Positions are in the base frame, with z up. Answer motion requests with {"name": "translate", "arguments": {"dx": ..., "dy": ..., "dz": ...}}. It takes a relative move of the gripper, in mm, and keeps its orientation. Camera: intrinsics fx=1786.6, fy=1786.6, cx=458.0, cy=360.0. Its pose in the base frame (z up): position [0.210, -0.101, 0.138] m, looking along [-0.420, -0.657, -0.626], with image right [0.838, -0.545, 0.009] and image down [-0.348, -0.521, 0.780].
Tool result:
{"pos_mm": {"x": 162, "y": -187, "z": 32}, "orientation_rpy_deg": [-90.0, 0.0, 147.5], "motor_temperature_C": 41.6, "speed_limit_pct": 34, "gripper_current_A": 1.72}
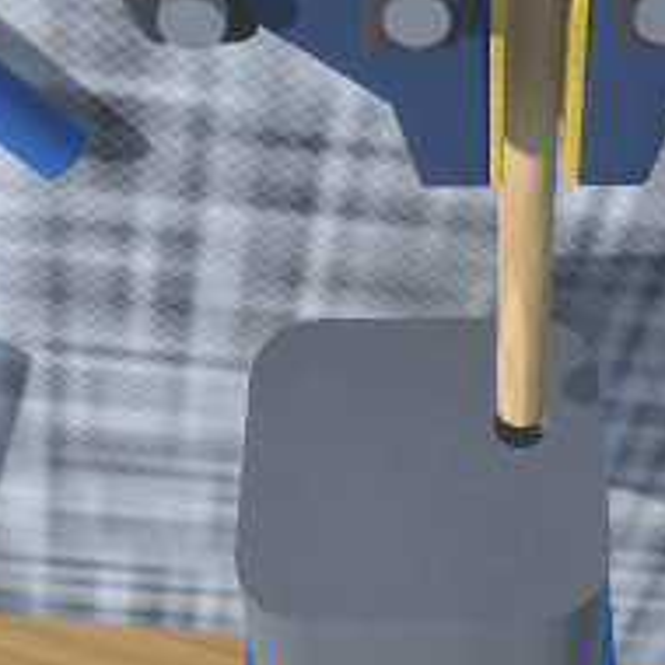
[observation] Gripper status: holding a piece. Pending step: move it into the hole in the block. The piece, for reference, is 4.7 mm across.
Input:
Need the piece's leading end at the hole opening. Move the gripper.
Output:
{"name": "translate", "arguments": {"dx": -2, "dy": -3, "dz": 0}}

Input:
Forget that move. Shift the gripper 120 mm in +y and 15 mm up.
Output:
{"name": "translate", "arguments": {"dx": 0, "dy": 120, "dz": 15}}
